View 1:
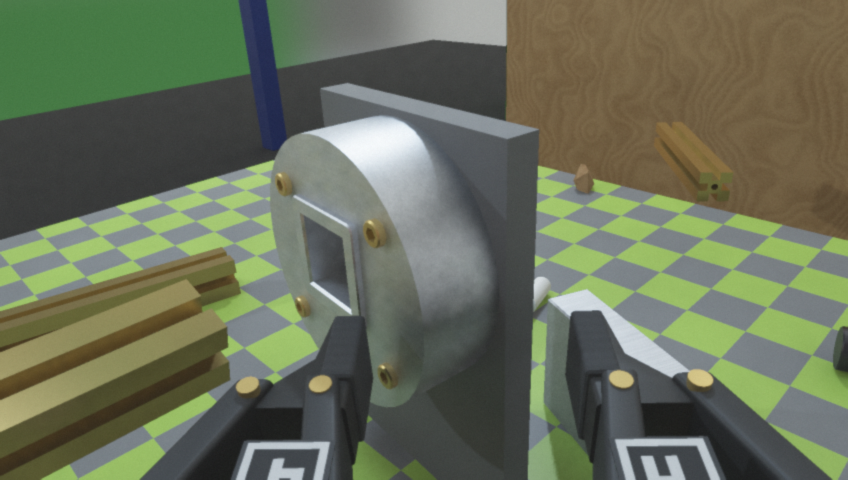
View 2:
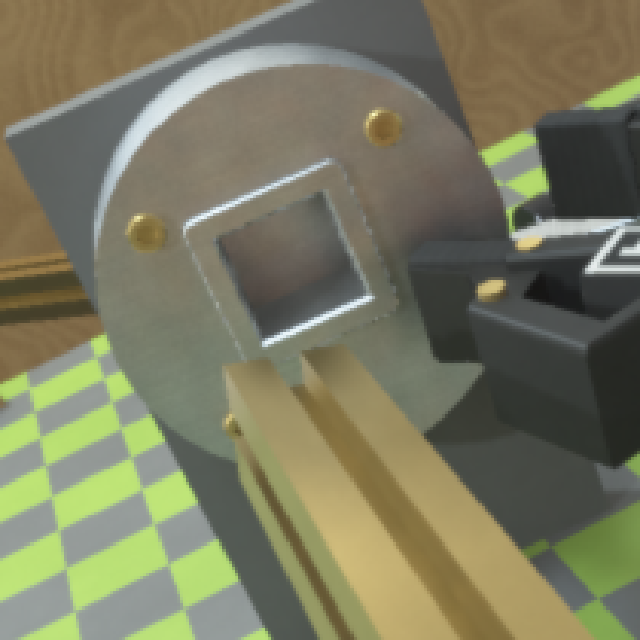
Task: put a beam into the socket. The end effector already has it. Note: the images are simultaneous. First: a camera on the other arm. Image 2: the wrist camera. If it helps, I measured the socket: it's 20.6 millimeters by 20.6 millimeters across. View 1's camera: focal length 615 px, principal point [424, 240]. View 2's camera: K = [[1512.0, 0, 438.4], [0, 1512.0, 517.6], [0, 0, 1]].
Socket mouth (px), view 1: [325, 262]
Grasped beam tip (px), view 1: [208, 330]
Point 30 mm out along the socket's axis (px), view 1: [214, 303]
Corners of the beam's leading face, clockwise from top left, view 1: [186, 279], [227, 326], [230, 380], [192, 332]
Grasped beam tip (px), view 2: [291, 412]
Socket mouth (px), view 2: [293, 269]
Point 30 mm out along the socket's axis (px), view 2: [316, 322]
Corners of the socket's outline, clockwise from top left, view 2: [216, 241], [324, 192], [368, 296], [264, 342]
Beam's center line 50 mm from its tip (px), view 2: [370, 533]
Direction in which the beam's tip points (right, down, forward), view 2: [-0.30, -0.39, 0.87]
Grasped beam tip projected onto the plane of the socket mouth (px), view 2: [271, 351]
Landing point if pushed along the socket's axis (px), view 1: [312, 289]
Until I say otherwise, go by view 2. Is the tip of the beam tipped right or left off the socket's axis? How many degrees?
Left, 6°
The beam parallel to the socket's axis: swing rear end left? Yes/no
Yes
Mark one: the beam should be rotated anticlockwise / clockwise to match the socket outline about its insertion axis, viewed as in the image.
anticlockwise
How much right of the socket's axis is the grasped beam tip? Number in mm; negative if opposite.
-8.8
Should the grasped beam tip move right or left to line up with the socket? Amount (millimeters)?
Right, 8.8 mm
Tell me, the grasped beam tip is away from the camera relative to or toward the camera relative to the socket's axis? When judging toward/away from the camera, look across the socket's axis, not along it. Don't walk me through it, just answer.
Away
